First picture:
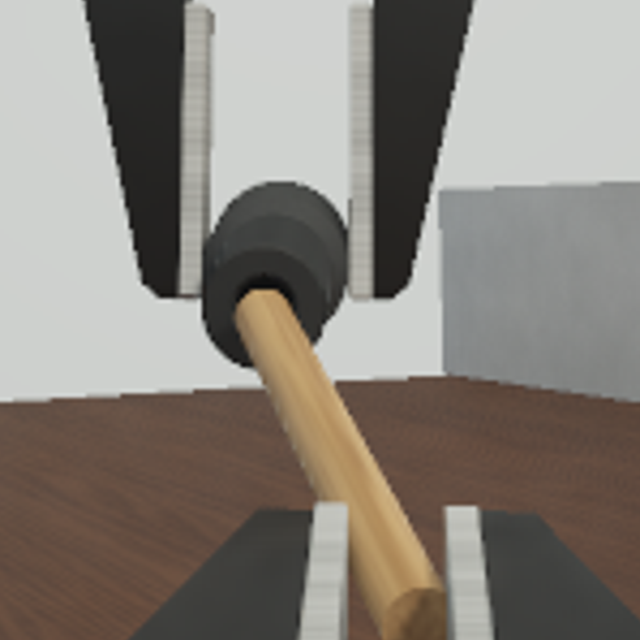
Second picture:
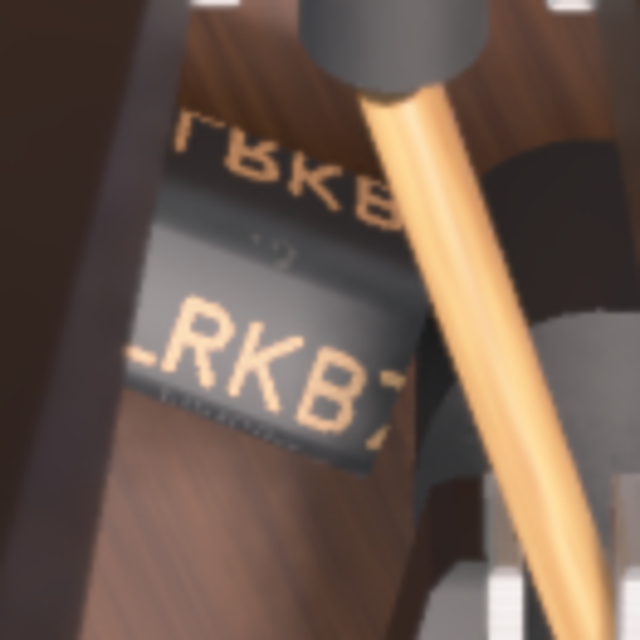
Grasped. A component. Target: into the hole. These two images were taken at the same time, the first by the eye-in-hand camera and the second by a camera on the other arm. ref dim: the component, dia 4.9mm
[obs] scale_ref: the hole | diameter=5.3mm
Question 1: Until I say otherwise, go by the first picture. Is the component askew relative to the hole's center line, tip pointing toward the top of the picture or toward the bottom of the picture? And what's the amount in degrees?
up, 9 degrees
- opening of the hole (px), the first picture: (264, 308)
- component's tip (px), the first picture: (262, 315)
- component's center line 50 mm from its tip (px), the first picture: (418, 622)
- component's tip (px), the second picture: (393, 71)
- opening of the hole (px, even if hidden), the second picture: (393, 29)
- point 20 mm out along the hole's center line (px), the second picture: (392, 317)
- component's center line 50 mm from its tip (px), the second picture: (585, 613)
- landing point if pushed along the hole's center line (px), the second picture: (394, 29)
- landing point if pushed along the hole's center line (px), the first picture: (264, 308)
